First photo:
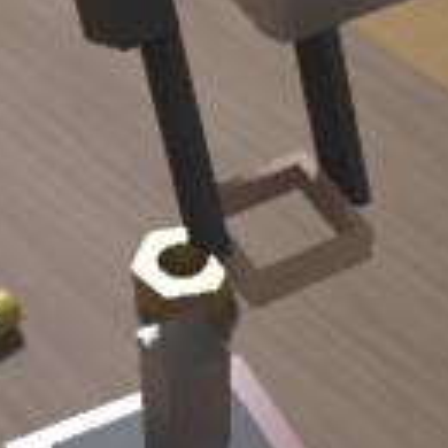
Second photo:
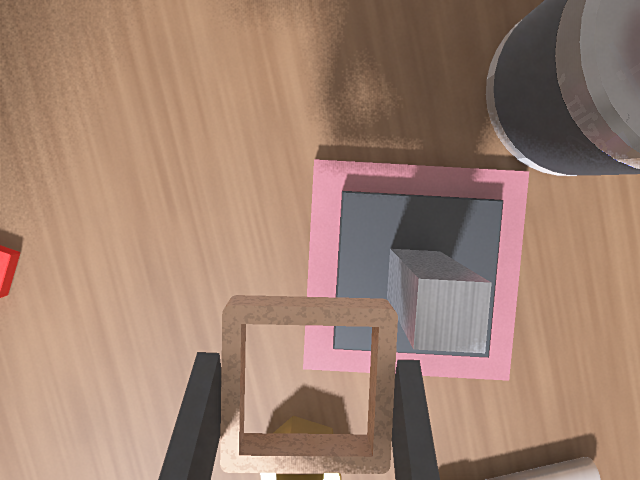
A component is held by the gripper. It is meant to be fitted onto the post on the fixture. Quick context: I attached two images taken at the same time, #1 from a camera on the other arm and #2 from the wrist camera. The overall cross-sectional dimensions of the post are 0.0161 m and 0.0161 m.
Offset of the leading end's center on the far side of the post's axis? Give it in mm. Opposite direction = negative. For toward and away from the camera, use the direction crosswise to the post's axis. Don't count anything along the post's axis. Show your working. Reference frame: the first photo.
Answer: The first photo: leading end at (279,240), post at (184,342)
The second photo: leading end at (307,374), post at (452,316)
Let g be the gap along the axis, d the offset away from the first photo's camera, and s the offset to the right in the first photo
s ≈ 21.9 mm
In the first photo it looks 23.8 mm out along the axis: 0.66 g + 0.75 d - 0.04 s = 23.8
In the second photo it looks -30.0 mm across the axis (right is positive): -0.96 d - 0.26 s = -30.0
Solving: g = 8.6 mm, d = 25.3 mm
Final answer: 25.3

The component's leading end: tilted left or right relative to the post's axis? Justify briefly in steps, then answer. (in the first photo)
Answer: Leading end at (279,240)
10 mm back along its center line: (278,210)
If it were straight, that would be at (280,210)
The difference has a component of 1.9 px left
At about 4.29 px/mm, that's 1.9 / 4.29 = 0.4 mm
Its back end leans asin(0.4 / 10) = 2° that way, so its leading end points right
Final answer: right

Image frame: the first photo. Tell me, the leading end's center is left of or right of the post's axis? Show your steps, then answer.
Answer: Leading end at (279,240), post at (184,342)
Gap along the axis ≈ 8.8 mm
Pushed straight on, it lands at (277,266)
Its miss has a component of 92.4 px right
Scale that way ≈ 4.22 px/mm
Offset = 92.4 / 4.22 = 21.9 mm
Final answer: right

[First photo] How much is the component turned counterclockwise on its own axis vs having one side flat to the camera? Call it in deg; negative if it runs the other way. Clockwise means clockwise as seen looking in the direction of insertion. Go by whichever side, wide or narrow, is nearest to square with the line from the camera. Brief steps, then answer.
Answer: Across its leading end, its midline runs from (218,266) to (338,215)
Square to the camera, that would run from (210,241) to (348,239)
So it's rolled about 29° counterclockwise
Final answer: 29

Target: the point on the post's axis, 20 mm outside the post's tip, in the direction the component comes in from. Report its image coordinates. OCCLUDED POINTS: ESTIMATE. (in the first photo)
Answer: (183,283)

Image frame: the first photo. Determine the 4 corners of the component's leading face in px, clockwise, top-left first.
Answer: (186,223), (303,175), (374,258), (252,311)

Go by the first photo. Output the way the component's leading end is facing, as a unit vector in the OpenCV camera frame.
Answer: [0.03, 0.65, 0.76]

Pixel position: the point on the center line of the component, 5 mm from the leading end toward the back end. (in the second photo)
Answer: (308,383)

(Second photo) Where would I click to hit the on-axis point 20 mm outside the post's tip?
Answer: (478,344)

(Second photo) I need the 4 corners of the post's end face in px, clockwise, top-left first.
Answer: (418,278), (491,282), (485,353), (413,349)

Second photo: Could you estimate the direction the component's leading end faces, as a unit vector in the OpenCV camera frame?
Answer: [-0.05, -0.11, 0.99]

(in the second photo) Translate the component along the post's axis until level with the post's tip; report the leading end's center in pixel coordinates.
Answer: (309,359)
